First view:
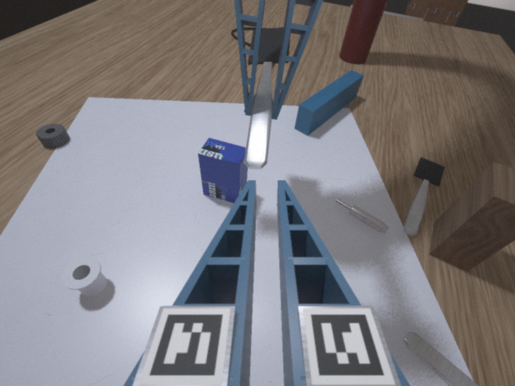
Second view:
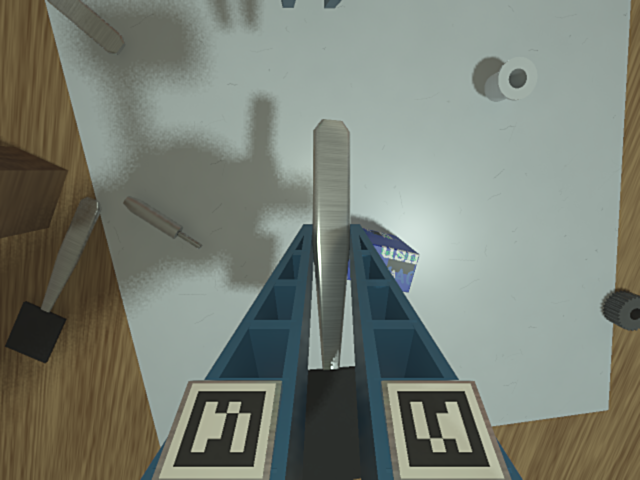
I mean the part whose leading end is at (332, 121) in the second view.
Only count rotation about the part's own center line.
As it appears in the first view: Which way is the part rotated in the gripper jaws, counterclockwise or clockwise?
Counterclockwise
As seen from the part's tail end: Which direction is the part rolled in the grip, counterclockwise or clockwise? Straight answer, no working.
Clockwise
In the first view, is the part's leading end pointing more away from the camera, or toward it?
Toward
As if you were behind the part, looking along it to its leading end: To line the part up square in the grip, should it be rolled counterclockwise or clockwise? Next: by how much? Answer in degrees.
14.1° counterclockwise
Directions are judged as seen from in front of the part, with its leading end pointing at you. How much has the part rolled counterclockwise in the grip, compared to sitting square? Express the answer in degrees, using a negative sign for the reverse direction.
+14.1
